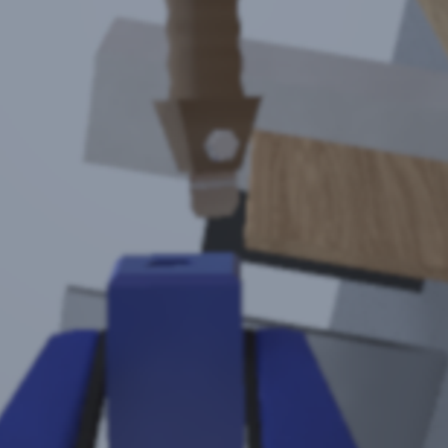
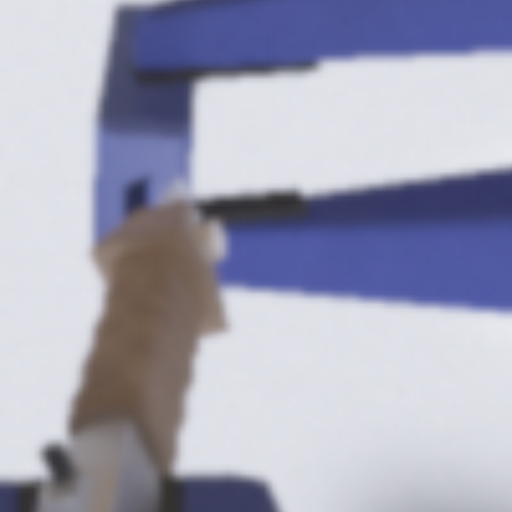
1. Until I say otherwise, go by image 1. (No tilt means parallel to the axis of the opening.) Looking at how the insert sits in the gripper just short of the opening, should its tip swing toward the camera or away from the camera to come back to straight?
Its tip should swing 7° away from the camera.

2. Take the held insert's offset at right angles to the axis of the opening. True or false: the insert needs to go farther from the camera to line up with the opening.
True

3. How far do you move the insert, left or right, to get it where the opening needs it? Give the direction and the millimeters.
5.9 mm left

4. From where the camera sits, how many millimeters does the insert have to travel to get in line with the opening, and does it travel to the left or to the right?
5.9 mm, to the left

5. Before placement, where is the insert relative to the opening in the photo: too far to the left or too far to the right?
It's too far to the right.

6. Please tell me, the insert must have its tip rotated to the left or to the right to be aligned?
To the left.

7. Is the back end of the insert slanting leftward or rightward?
It slants leftward.
